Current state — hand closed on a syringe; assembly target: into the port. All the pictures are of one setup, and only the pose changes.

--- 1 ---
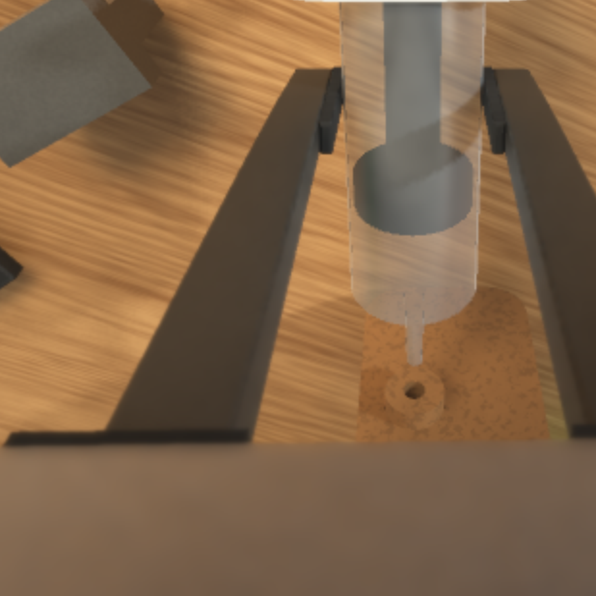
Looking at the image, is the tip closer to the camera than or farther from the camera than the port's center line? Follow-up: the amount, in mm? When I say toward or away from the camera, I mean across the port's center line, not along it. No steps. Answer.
closer, 0.1 mm

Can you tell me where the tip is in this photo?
(414, 360)

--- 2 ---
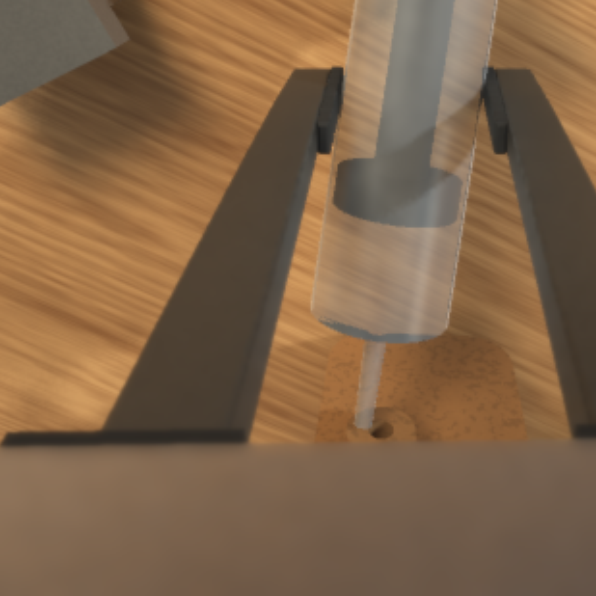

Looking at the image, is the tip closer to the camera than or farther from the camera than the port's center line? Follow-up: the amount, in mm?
farther, 0.2 mm

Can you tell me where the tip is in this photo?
(362, 424)

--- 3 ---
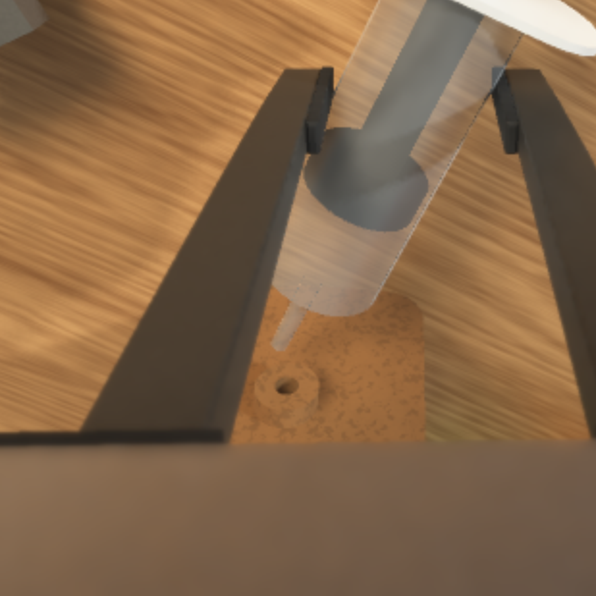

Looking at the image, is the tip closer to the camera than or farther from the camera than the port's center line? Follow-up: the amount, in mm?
farther, 5.5 mm

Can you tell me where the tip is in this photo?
(278, 345)

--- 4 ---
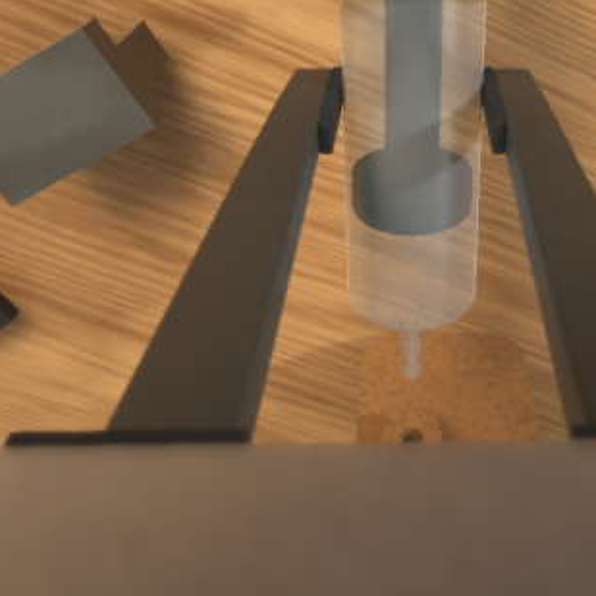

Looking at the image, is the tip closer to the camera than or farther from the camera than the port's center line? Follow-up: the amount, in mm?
closer, 0.2 mm

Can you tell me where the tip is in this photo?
(411, 374)

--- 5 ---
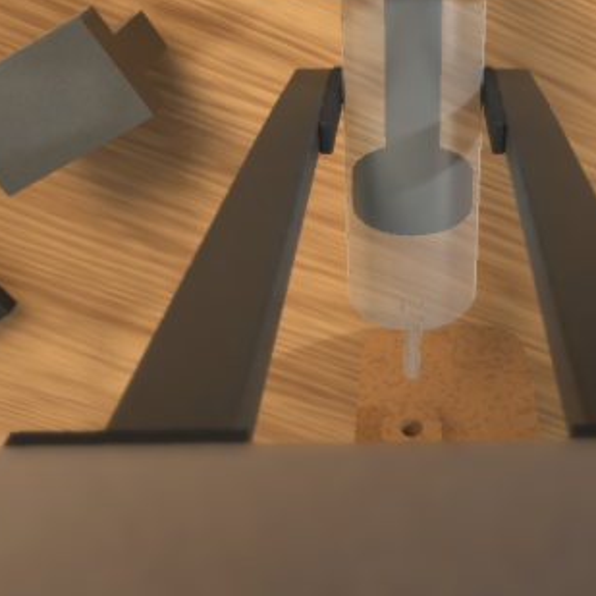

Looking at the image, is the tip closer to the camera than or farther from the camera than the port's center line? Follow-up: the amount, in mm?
0.0 mm

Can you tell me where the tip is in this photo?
(411, 373)

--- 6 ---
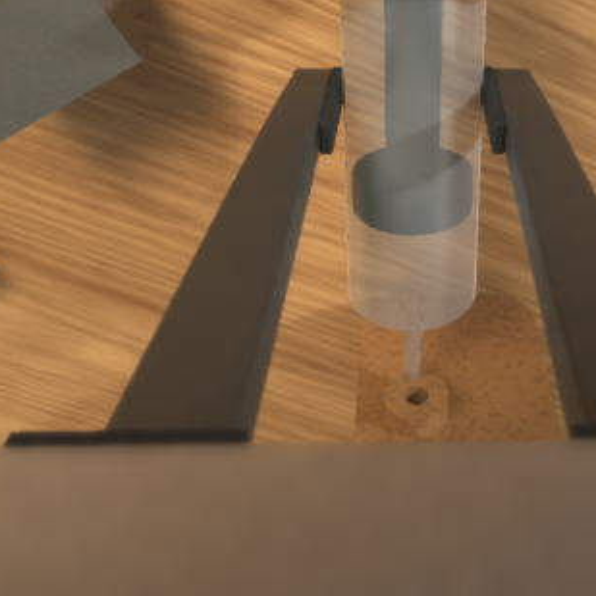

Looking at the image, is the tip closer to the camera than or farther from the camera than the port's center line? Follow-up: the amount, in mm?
farther, 5.4 mm

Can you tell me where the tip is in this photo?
(411, 373)

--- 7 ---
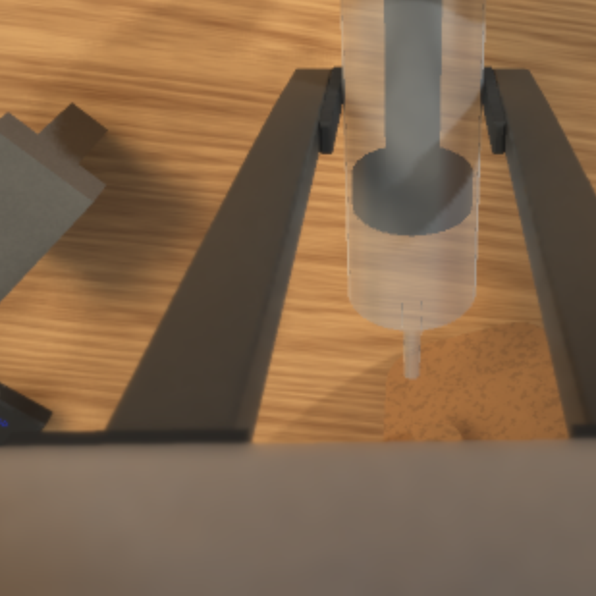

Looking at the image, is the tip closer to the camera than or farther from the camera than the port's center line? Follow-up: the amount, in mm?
farther, 5.9 mm

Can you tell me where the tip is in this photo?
(411, 373)

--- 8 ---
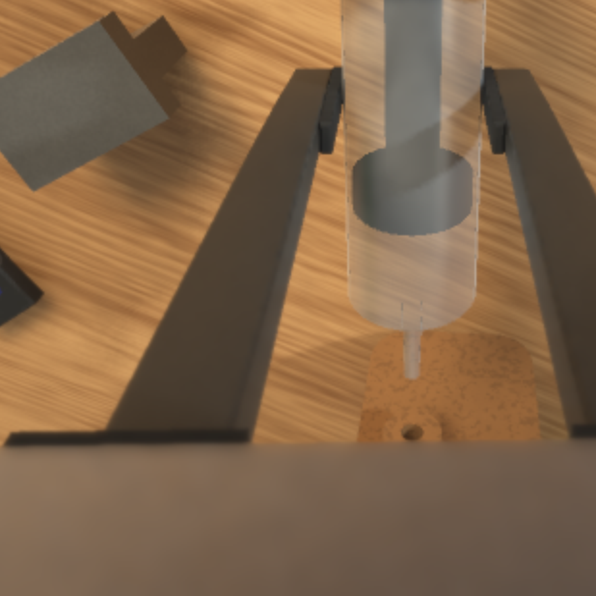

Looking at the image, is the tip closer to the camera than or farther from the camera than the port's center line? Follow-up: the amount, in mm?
closer, 1.5 mm

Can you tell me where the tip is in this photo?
(411, 373)
